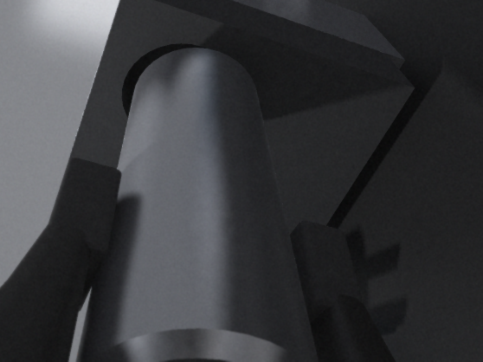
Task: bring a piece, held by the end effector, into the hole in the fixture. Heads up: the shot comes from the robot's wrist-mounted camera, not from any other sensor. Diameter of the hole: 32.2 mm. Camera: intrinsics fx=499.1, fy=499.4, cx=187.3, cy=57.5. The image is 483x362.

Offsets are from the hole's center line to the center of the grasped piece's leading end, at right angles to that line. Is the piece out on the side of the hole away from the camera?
No
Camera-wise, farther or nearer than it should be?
Nearer
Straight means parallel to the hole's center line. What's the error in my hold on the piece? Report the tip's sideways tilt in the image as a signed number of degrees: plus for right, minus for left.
2°
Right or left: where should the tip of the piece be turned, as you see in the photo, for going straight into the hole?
left
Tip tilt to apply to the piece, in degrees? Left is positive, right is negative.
+2°
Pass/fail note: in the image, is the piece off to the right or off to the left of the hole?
Off to the right
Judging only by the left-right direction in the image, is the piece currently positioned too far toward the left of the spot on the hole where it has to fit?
No
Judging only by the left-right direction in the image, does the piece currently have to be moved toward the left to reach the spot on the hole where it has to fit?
Yes
